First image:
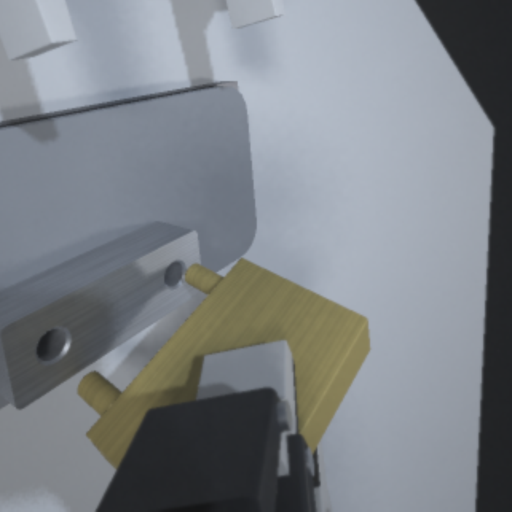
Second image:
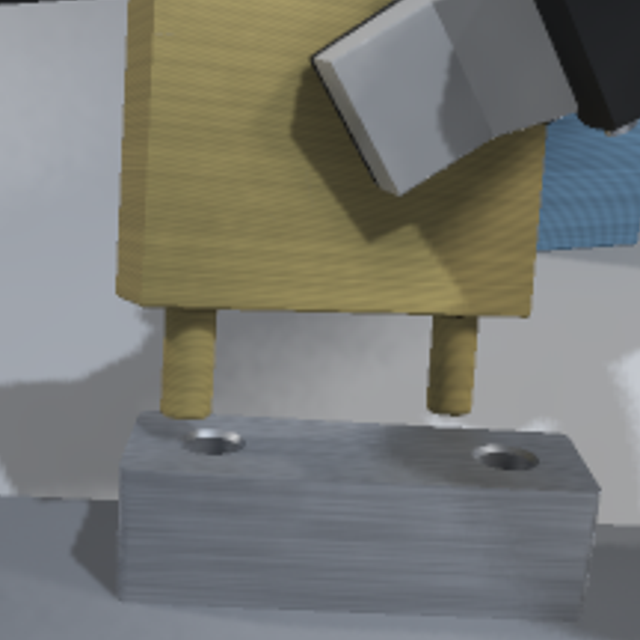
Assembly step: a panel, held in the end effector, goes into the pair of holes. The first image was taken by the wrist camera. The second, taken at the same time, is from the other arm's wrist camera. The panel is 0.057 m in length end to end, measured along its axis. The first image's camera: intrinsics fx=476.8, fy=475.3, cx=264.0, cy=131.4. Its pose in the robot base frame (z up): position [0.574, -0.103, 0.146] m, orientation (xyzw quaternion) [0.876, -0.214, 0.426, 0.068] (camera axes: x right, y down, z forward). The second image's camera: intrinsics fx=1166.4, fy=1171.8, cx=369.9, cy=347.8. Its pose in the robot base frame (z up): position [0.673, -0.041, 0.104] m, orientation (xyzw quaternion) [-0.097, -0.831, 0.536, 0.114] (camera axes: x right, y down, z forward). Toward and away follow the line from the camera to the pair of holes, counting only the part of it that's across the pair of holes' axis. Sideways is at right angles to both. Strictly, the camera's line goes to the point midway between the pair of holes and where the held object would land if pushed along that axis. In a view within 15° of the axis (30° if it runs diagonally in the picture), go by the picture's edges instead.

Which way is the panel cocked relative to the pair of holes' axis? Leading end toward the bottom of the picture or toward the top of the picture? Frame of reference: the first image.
up
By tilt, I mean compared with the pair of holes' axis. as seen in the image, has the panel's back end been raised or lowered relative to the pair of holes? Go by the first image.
it's been lowered.
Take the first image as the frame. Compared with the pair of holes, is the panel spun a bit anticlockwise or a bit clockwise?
anticlockwise
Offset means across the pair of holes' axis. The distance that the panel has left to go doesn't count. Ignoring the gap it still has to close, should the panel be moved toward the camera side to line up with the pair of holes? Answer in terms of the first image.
Yes
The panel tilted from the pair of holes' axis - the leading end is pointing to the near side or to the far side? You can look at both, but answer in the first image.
near side
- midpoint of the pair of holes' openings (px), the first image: (121, 306)
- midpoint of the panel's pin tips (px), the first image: (144, 322)
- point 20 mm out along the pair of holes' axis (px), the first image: (168, 328)
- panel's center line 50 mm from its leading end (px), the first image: (284, 418)
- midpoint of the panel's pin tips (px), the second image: (323, 414)
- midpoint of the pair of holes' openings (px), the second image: (360, 449)
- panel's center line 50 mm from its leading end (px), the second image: (347, 56)
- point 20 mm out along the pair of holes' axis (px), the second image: (371, 309)
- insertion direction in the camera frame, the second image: [-0.08, 0.96, 0.28]
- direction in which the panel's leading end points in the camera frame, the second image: [-0.07, 0.99, 0.12]
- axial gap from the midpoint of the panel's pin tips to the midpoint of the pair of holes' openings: 0.002 m
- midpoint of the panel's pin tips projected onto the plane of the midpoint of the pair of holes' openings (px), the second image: (322, 429)
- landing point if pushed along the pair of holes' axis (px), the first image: (139, 320)
